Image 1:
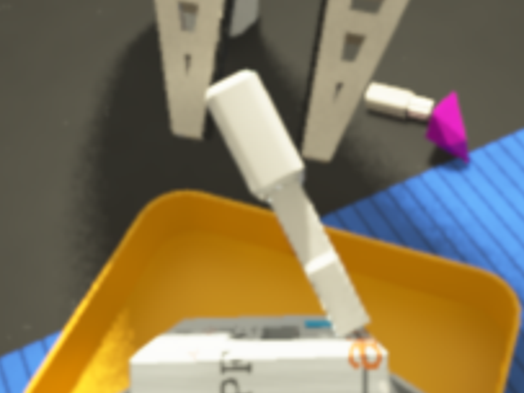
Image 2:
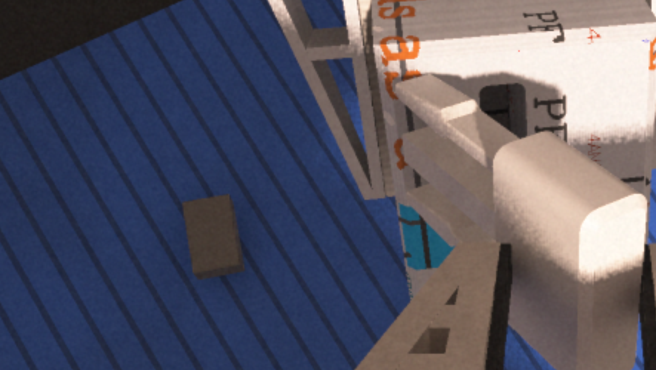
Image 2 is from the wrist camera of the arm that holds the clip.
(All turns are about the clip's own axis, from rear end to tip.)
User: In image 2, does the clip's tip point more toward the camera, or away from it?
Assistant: away
